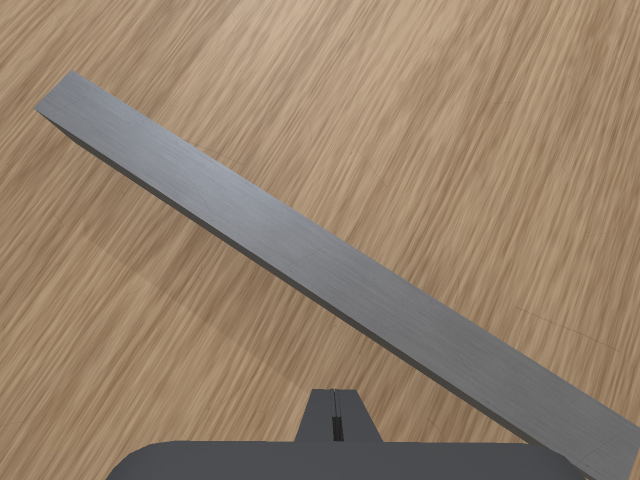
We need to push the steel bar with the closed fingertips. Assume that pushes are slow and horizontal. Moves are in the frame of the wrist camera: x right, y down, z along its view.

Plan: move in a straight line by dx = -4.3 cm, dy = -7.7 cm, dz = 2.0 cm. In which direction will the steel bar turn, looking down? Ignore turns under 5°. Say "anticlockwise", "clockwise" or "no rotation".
clockwise
